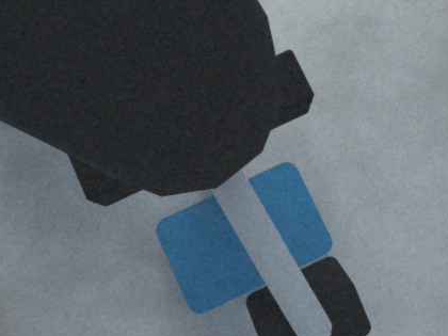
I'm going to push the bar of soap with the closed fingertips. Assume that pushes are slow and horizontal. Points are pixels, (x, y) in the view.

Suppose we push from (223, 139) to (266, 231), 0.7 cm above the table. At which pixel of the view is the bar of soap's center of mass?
(244, 237)

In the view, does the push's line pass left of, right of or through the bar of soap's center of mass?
Right of it

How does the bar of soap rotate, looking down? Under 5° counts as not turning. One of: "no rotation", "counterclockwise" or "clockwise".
clockwise
